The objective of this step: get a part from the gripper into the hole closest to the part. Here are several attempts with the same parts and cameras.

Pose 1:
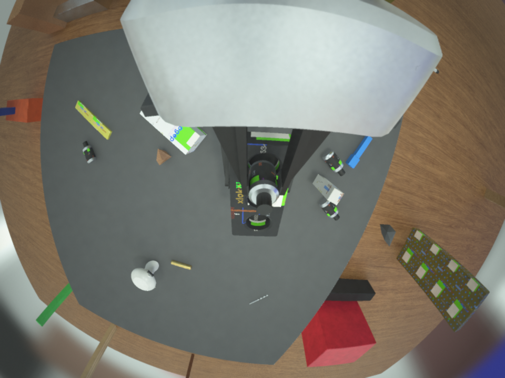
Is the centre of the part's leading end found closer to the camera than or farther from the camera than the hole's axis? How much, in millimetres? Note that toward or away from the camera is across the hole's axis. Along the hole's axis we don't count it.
farther, 1 mm
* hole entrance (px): (264, 168)
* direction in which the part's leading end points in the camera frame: [0.01, -0.66, 0.75]
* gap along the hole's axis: 0 mm

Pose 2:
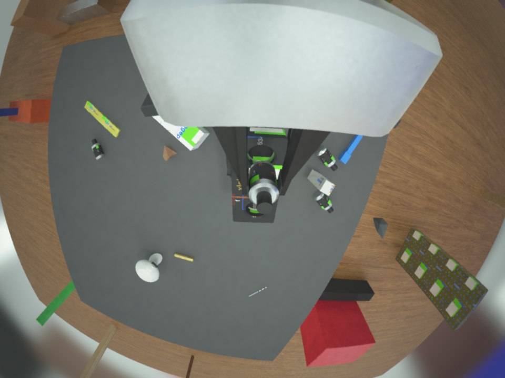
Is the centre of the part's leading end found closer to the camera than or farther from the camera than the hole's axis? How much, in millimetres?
closer, 5 mm
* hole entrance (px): (261, 157)
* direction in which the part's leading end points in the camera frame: [0.00, -0.63, 0.78]
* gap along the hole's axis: 29 mm

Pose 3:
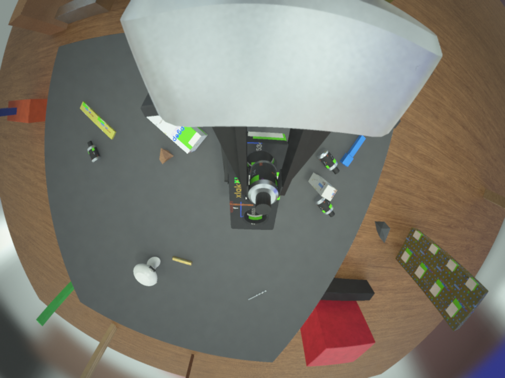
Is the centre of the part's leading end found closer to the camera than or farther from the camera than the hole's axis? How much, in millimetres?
closer, 5 mm
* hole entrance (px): (259, 164)
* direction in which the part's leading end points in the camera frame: [0.05, -0.65, 0.76]
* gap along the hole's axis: 16 mm

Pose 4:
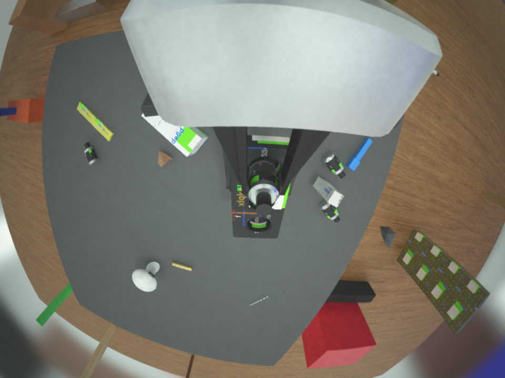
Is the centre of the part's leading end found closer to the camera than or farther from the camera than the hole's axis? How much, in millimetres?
closer, 2 mm
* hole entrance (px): (265, 171)
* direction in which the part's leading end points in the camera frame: [0.02, -0.66, 0.75]
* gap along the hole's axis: 0 mm
